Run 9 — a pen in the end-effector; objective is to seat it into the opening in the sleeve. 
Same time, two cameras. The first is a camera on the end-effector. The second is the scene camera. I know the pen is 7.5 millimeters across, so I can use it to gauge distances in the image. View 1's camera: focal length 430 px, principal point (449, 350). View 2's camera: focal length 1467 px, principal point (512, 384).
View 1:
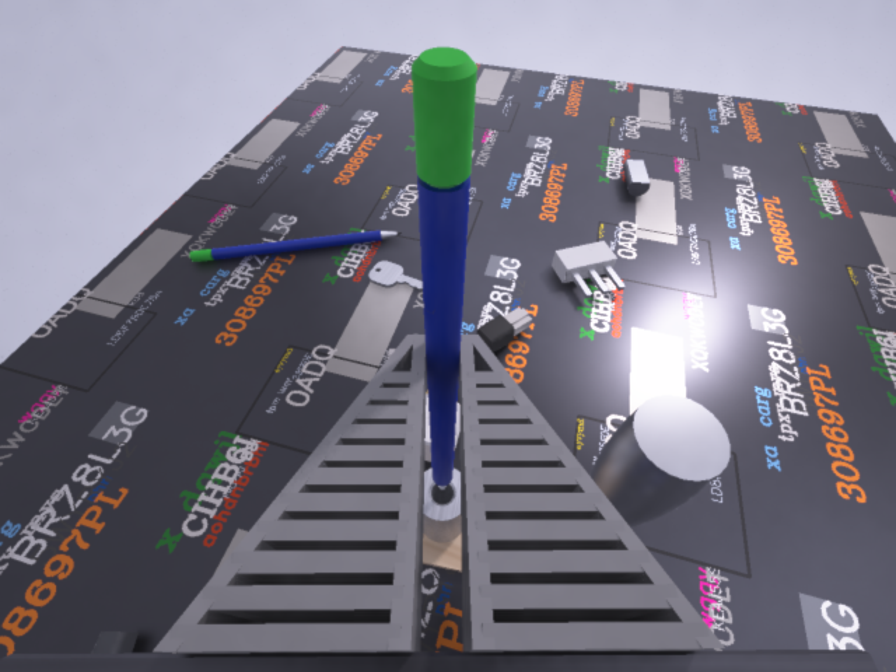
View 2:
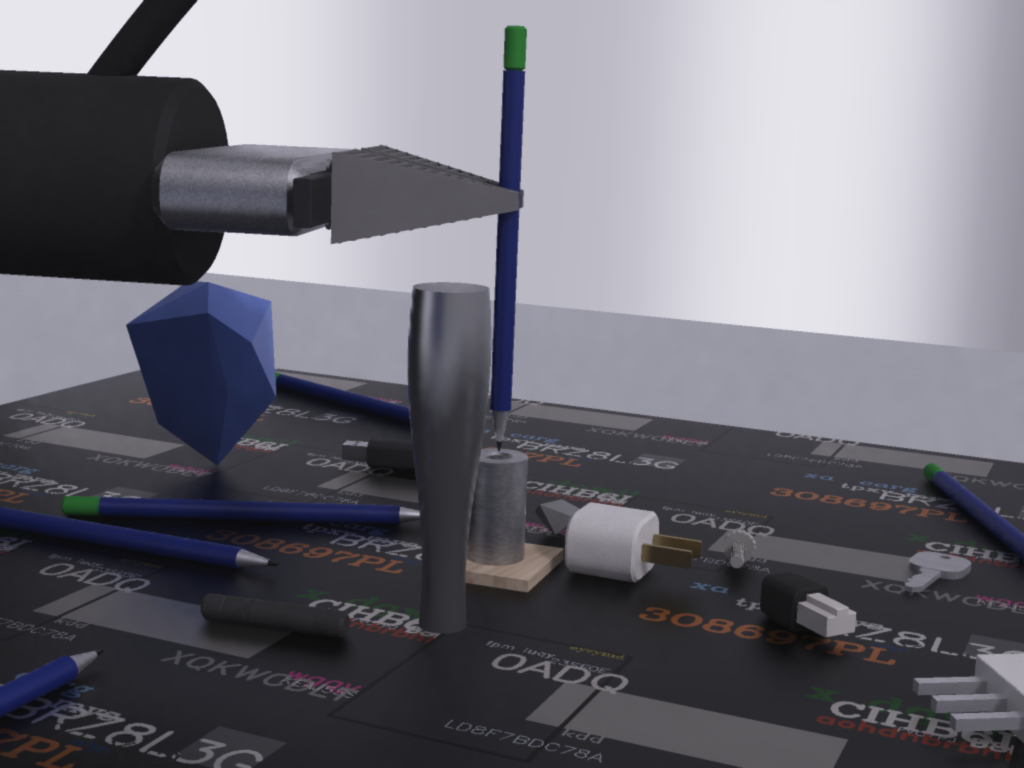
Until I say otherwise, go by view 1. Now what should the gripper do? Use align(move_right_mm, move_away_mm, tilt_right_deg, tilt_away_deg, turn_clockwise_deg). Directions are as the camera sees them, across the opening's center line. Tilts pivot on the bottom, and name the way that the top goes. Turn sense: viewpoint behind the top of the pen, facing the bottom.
align(0.0, -0.3, 0, 0, 0)
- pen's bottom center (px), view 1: (442, 489)
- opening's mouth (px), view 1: (442, 492)
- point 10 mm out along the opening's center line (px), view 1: (442, 483)
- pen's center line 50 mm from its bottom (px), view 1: (442, 433)
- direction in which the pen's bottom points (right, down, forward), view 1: [-0.01, 0.59, 0.81]
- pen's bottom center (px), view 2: (498, 450)
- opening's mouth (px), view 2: (497, 455)
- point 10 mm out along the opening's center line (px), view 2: (498, 428)
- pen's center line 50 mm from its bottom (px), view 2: (504, 311)
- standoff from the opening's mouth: 1.8 mm
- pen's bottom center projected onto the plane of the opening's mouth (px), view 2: (498, 455)
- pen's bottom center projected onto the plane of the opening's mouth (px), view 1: (442, 491)

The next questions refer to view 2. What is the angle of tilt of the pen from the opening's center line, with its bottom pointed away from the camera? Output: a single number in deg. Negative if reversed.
0
